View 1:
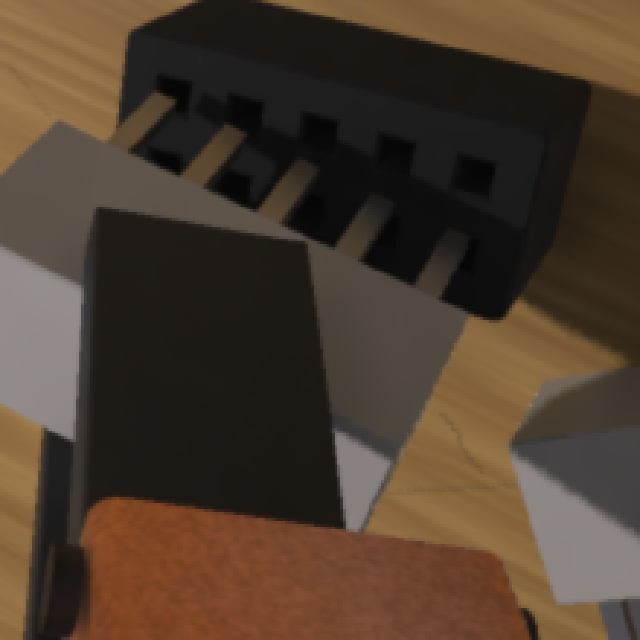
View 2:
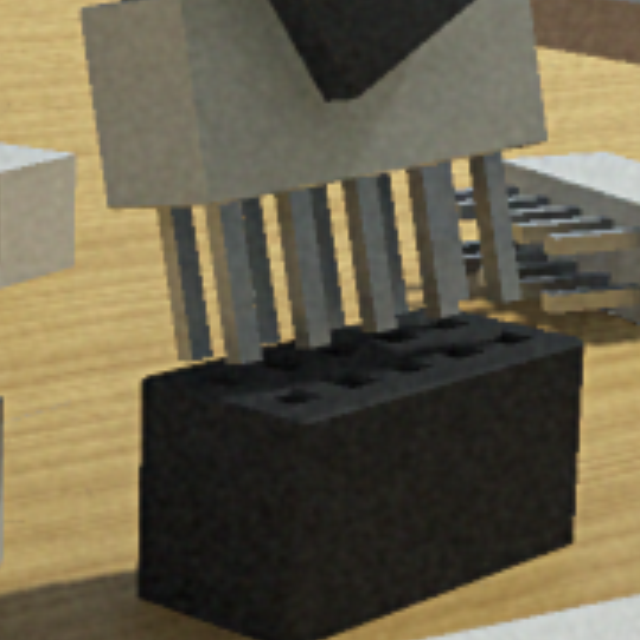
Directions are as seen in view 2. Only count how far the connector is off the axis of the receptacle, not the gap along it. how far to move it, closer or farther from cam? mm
closer, 2.1 mm
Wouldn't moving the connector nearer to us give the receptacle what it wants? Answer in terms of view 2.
Yes
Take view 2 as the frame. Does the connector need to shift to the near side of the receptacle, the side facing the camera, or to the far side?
near
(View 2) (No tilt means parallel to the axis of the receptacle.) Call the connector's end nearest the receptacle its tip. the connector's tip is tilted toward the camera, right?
yes
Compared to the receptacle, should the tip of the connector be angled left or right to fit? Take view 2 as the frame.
Left.
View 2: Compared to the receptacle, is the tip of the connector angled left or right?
Right.
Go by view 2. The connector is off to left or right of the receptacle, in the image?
Left
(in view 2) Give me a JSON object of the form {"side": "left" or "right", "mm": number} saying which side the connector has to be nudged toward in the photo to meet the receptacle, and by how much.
{"side": "right", "mm": 1.8}
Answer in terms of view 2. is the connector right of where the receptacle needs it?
no
